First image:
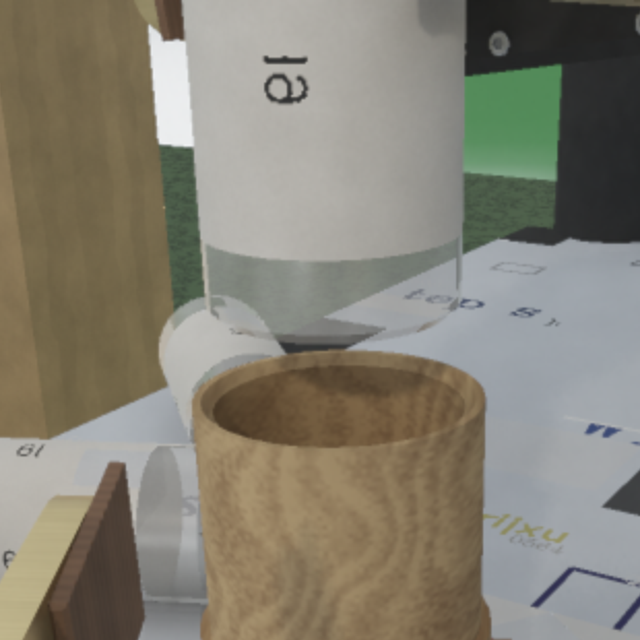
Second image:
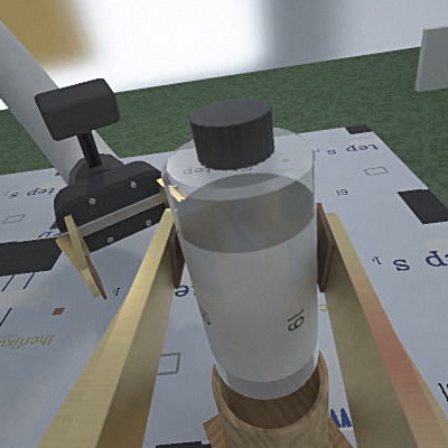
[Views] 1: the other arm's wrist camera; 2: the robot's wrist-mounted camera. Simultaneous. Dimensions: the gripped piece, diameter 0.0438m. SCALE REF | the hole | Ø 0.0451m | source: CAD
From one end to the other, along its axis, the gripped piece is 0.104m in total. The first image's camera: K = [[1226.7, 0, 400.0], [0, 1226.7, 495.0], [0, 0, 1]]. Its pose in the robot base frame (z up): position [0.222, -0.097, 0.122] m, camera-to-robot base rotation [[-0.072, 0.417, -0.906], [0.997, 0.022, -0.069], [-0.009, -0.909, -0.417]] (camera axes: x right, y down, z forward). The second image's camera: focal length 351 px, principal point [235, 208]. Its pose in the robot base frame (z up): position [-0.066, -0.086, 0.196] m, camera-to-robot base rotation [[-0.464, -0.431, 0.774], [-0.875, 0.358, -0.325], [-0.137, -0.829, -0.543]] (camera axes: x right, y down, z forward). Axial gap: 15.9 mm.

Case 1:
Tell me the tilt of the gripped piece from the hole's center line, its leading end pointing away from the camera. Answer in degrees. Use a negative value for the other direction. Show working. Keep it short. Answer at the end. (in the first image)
If it were straight, the gripped piece would be seen about 74° from end-on
It's seen about 74° from end-on
Its back end leans 74 - 74 = 0°
So: 0

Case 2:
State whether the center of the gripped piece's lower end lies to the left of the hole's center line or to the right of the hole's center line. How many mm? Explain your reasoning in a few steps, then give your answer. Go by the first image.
Leading end at [334, 309], hole at [339, 395]
Gap along the axis ≈ 15.9 mm
Pushed straight in, it lands at [337, 395]
Its miss has a component of 1.9 px to the left
Scale that way ≈ 5.62 px/mm
Offset = 1.9 / 5.62 = 0.3 mm
So: left, 0.3 mm
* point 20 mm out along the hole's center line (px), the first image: [335, 285]
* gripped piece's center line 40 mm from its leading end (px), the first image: [326, 64]
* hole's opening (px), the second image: [268, 372]
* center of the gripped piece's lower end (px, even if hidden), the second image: [265, 350]
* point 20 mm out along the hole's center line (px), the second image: [264, 345]
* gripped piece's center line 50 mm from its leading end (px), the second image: [252, 262]
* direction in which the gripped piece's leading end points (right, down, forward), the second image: [0.14, 0.83, 0.54]
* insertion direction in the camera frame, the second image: [0.14, 0.83, 0.54]
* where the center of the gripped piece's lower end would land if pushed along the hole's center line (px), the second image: [268, 371]
